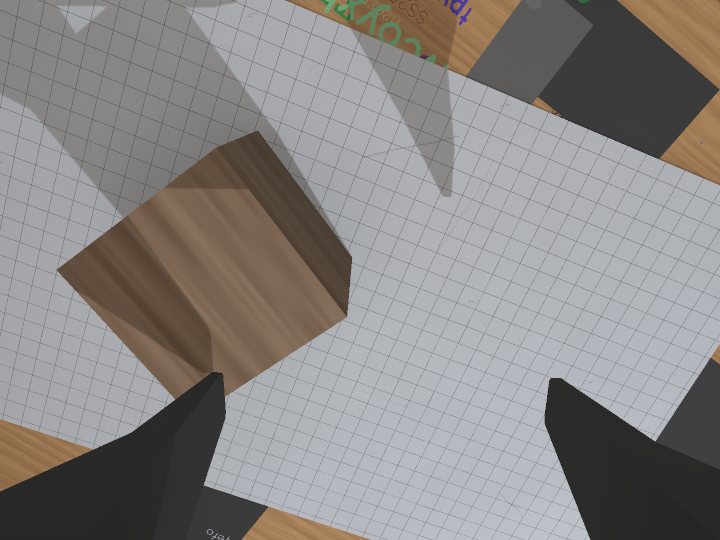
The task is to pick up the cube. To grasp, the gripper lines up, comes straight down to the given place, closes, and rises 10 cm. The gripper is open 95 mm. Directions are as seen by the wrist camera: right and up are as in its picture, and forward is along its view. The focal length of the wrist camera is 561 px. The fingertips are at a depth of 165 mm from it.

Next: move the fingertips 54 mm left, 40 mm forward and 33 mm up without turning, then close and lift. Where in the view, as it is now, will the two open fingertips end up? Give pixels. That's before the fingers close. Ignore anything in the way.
(104, 280) and (363, 284)

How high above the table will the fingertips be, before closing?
24 mm

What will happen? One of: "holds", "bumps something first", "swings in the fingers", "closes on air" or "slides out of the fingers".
holds

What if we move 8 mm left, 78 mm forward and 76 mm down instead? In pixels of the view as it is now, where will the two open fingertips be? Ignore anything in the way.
(248, 528) and (467, 533)

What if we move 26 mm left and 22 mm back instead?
(103, 412) and (474, 419)
